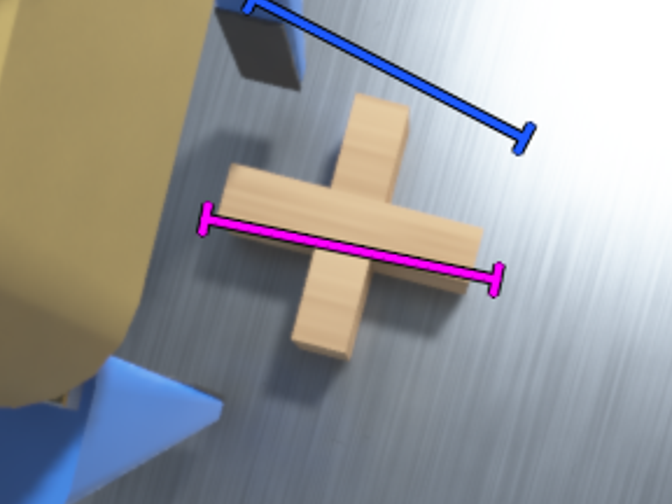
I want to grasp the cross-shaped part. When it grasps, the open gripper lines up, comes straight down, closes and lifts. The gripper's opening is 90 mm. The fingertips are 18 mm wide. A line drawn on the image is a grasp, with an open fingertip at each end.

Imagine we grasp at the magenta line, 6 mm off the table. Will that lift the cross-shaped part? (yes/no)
yes
